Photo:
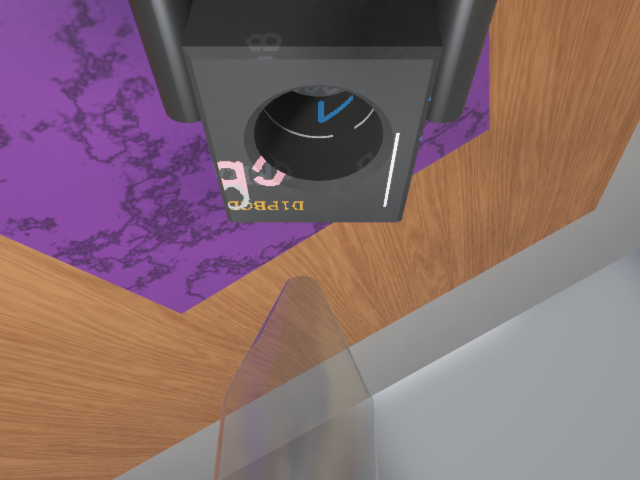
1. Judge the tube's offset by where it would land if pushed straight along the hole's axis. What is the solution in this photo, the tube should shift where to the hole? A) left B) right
B

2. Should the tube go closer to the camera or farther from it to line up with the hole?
Closer

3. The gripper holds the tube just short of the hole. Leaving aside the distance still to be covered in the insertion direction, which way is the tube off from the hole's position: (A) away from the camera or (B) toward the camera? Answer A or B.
A

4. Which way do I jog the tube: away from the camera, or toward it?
toward
